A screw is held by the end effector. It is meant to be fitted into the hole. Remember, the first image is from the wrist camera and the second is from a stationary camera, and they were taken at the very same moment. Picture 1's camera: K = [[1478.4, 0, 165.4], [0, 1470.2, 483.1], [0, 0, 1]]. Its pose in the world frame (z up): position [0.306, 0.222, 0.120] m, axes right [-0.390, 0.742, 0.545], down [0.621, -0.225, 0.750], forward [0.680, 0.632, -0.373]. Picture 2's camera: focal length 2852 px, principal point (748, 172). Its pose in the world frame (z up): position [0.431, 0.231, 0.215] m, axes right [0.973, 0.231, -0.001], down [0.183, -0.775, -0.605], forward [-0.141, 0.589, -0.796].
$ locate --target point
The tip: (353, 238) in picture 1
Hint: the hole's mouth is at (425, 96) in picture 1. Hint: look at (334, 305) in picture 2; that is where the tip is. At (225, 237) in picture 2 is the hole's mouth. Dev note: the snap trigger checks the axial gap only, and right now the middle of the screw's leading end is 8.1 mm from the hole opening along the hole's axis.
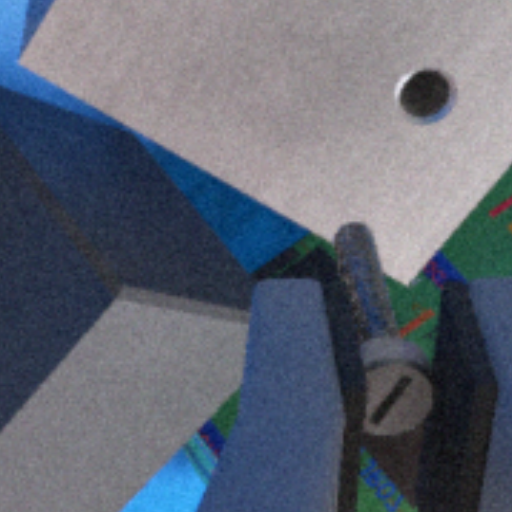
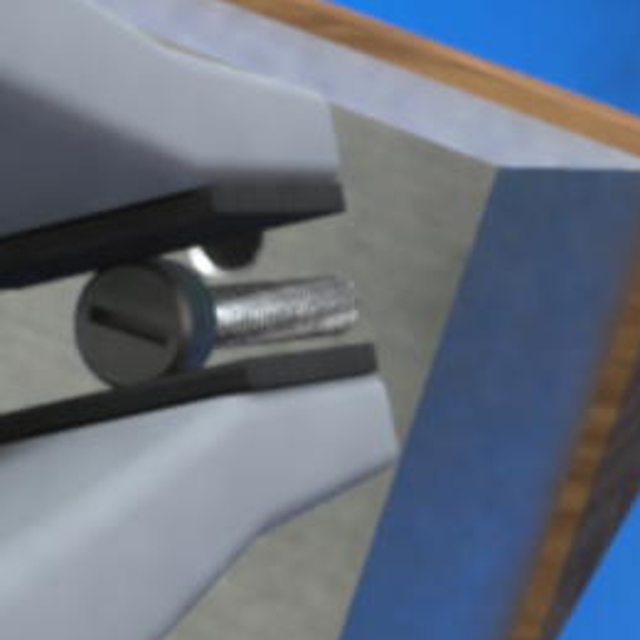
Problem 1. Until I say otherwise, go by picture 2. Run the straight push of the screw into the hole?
Not yet. Move the screw 5.1 mm up in the image and 11.5 mm away from the camera. Then guide it straight in.
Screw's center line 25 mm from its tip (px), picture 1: (387, 387)
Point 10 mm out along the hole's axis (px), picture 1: (441, 145)
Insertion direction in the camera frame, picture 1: [-0.01, -0.64, 0.77]
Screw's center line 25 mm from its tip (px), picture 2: (145, 324)
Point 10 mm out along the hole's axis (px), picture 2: (158, 239)
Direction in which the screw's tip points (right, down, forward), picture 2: [0.30, 0.00, 0.95]
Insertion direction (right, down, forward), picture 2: [0.27, 0.01, 0.96]
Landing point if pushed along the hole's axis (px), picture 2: (382, 301)
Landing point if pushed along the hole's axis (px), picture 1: (344, 197)
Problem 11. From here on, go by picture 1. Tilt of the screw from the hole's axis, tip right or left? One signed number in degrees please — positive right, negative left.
-0.6
